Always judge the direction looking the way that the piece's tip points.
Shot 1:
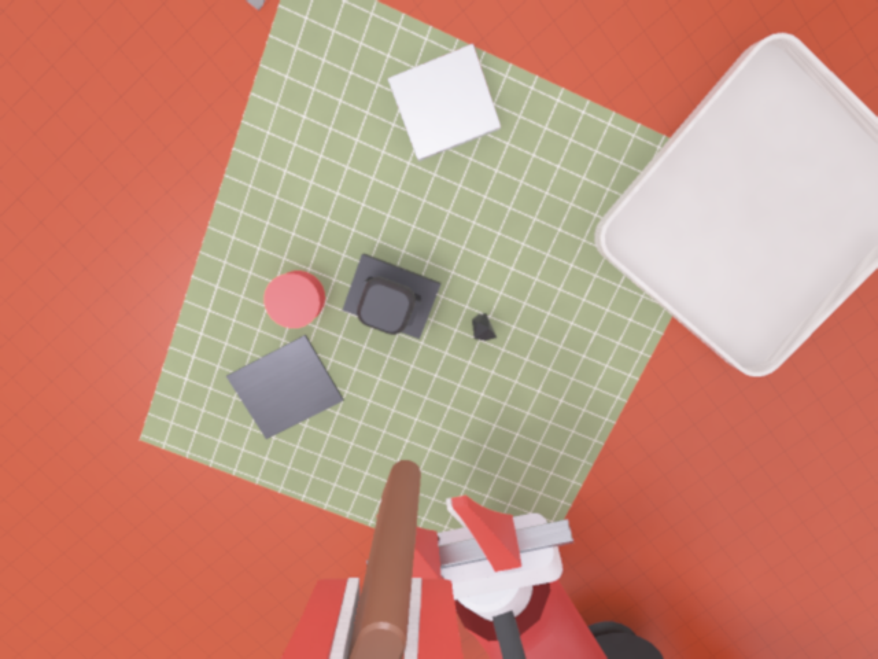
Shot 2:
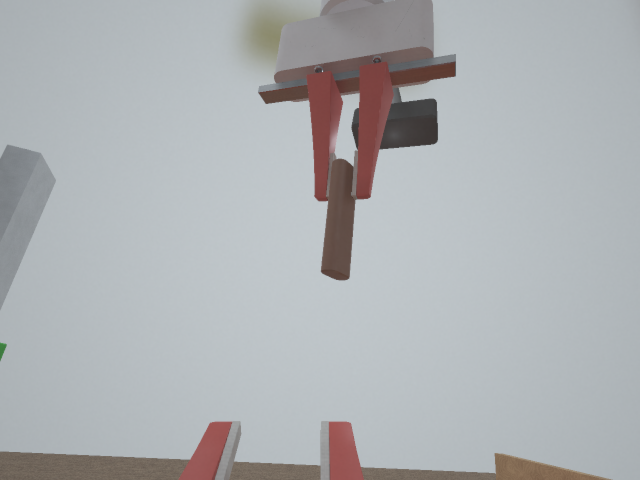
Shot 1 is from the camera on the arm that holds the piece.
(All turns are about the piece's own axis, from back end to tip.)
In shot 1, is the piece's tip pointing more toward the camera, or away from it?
away

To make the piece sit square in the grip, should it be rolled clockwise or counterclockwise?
counterclockwise

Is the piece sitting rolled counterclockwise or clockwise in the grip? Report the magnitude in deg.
20° clockwise
